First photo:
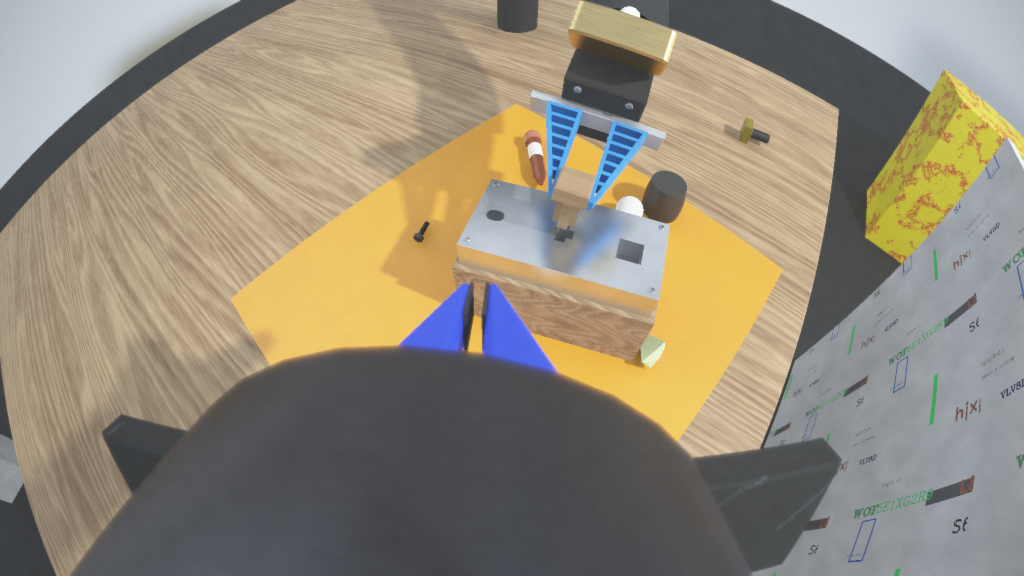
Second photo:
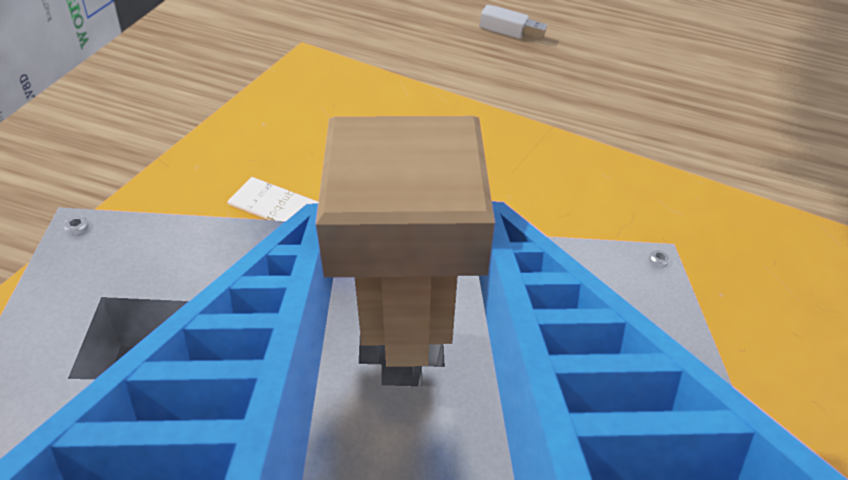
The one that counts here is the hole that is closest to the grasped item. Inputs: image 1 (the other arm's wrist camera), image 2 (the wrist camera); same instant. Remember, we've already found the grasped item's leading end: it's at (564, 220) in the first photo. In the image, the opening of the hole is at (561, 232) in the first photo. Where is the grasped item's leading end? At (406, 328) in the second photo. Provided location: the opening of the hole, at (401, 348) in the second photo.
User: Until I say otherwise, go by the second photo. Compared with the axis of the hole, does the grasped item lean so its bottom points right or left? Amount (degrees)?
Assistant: Right, 6°

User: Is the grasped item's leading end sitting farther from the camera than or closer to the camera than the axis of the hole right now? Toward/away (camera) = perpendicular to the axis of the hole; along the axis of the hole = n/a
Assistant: Closer

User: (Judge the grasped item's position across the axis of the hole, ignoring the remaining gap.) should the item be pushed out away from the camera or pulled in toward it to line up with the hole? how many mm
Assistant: pushed out away from the camera, 2.4 mm

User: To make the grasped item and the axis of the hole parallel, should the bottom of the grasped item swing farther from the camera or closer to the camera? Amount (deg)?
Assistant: Closer, 1°

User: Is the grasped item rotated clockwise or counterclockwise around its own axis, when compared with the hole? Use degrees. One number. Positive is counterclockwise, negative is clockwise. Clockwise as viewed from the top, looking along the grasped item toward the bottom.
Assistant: 0
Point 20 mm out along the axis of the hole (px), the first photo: (564, 211)
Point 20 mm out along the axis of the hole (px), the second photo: (412, 276)
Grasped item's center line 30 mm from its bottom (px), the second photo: (405, 194)
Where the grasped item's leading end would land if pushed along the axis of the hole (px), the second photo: (401, 359)
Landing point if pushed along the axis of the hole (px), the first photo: (562, 229)

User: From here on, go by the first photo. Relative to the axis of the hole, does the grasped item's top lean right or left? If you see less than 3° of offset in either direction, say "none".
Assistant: Right

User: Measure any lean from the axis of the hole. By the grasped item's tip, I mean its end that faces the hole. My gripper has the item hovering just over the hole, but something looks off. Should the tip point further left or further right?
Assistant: Further right.
